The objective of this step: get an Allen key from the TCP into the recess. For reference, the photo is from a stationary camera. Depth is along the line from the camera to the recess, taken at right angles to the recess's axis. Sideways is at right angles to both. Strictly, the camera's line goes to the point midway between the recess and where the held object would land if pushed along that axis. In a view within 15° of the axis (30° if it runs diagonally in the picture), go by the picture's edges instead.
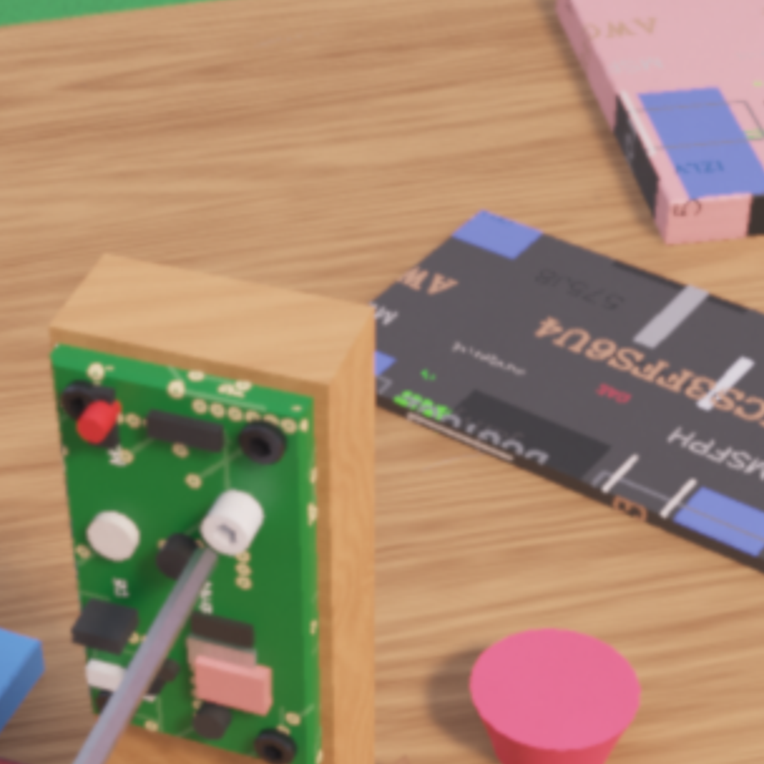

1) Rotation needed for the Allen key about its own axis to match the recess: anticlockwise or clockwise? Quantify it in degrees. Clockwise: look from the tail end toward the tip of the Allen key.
Unclear from this view: somewhere between 24° clockwise and 9° anticlockwise. I'd look again from closer, or from another side.
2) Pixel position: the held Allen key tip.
(207, 555)
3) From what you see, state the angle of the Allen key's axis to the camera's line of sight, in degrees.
48°
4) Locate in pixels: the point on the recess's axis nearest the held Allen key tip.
(212, 555)
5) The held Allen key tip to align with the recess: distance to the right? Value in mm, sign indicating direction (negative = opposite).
1
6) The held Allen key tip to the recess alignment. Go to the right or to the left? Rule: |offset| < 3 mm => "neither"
neither
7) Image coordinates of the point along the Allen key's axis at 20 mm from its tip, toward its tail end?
(149, 658)
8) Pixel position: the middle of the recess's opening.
(225, 534)
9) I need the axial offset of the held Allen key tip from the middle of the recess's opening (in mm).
4 mm
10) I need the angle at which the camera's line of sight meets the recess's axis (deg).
47°
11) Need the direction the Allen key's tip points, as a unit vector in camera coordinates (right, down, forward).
[0.36, -0.60, 0.71]
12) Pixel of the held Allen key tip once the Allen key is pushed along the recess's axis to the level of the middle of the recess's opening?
(220, 534)
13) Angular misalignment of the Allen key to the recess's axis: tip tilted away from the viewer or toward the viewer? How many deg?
0°
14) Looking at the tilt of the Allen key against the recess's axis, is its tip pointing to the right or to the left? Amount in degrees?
Left, 1°
